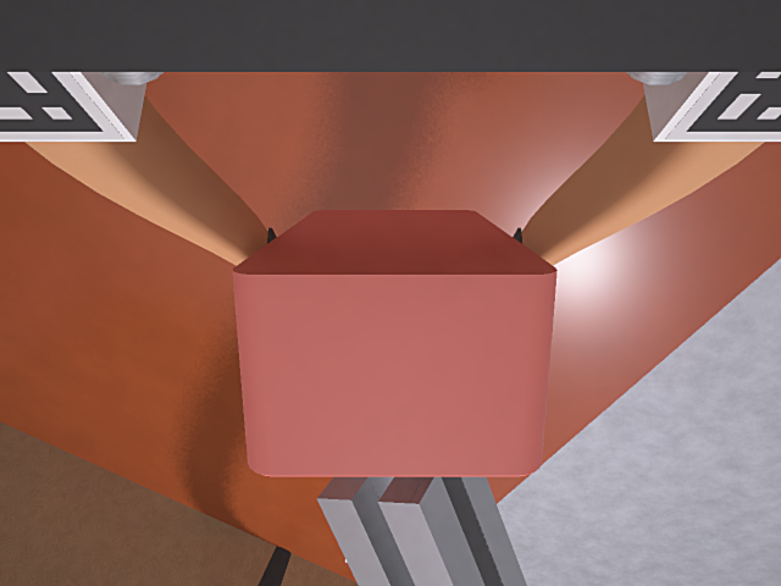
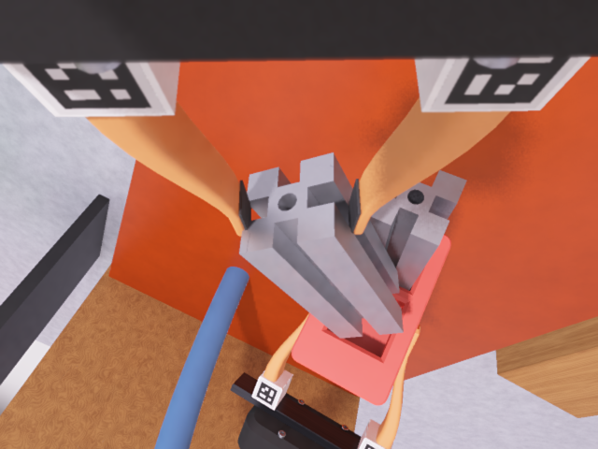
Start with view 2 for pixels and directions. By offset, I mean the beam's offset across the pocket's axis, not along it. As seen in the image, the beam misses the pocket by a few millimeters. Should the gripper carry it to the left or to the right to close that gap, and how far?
To the left, 0.6 mm

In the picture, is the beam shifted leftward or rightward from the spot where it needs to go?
It's shifted rightward.

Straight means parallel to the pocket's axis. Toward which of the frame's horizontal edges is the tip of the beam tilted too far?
Toward the bottom edge

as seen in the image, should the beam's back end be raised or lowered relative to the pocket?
it should be lowered.

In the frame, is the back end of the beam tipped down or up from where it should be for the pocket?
up

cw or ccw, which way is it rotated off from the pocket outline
ccw

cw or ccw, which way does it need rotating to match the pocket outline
cw

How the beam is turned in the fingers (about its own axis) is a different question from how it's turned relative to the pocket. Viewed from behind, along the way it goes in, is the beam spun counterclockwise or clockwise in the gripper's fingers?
clockwise

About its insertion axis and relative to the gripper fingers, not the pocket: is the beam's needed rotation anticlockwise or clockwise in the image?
anticlockwise

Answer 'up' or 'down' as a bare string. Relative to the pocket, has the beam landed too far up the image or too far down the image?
up

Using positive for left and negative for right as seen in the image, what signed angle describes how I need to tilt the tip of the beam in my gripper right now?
18°
